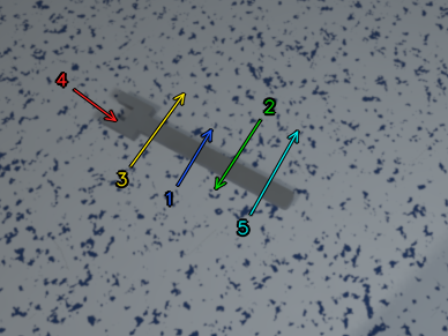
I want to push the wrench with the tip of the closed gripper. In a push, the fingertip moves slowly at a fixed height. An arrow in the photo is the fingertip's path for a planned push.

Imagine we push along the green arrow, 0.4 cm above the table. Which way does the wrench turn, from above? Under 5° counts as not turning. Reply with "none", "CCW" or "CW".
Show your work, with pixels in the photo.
The push goes from (260, 120) to (216, 188).
In the photo, it goes mostly down.
The center of mass is at (189, 148).
The push's line passes right of the center of mass.
Pushing down, right of the center of mass, turns it clockwise.
Answer: CW
